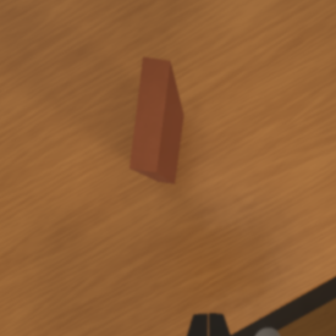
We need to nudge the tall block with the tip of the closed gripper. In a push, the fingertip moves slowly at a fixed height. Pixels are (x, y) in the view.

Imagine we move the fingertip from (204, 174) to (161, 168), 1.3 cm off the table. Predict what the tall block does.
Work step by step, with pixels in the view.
In the view, it goes mostly left.
The center of mass is at (162, 135). Projected to the push's height, it's at (169, 145).
The push's line passes below the center of mass.
Pushing left, below the center of mass, turns it clockwise.
Answer: It slides, and turns clockwise by about 30° (seen from above).
